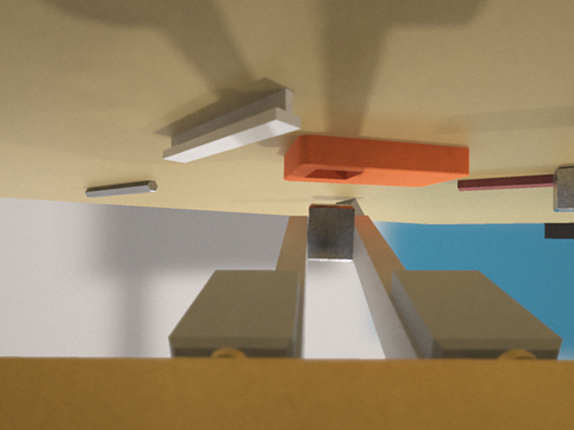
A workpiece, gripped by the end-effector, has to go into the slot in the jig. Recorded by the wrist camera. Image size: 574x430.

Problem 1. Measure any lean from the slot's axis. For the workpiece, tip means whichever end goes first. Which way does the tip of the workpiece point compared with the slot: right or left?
Right
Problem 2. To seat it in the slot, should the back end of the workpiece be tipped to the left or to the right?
right
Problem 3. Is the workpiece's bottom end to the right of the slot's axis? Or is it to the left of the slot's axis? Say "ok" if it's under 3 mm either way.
ok
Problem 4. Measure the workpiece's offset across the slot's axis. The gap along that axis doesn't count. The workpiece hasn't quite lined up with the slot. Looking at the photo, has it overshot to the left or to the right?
It has overshot to the left.
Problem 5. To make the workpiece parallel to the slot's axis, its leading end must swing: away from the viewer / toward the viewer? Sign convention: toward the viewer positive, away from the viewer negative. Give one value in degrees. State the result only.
-7.4
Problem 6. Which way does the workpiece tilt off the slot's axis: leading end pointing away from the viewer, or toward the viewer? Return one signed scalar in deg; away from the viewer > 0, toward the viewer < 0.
-7.4
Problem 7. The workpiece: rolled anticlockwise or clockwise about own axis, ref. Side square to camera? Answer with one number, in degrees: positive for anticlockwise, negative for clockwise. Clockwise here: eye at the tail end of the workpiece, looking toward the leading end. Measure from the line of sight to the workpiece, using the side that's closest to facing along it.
-3.3
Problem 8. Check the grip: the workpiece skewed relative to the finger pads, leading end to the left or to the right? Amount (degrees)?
right, 1.9 degrees
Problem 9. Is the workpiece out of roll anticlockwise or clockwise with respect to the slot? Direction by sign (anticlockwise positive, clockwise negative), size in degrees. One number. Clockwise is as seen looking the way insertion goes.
15.0
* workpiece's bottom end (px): [330, 204]
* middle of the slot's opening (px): [332, 174]
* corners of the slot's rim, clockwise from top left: [303, 177], [316, 169], [364, 171], [346, 179]
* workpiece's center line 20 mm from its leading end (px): [328, 255]
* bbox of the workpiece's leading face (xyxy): [311, 203, 352, 206]
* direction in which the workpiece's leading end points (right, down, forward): [0.03, -0.99, -0.12]
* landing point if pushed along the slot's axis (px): [330, 175]
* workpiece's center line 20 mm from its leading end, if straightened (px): [330, 256]
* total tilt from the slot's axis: 7.6 degrees
